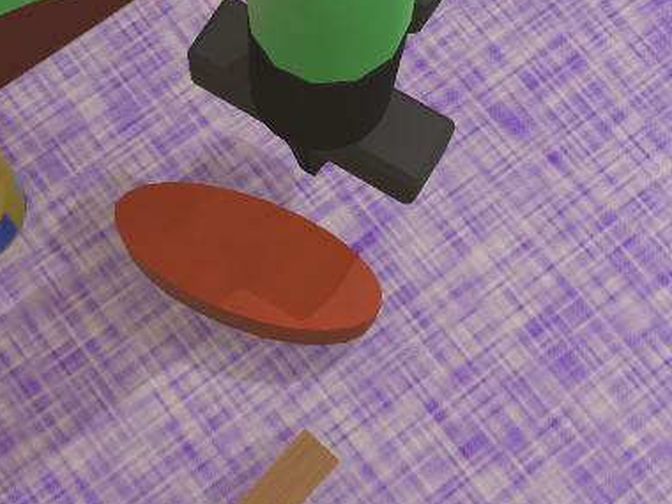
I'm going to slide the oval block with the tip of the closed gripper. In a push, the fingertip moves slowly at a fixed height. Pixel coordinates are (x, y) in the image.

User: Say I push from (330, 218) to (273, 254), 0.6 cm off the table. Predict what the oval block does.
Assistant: It slides along with almost no turn.

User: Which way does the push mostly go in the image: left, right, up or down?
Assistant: left
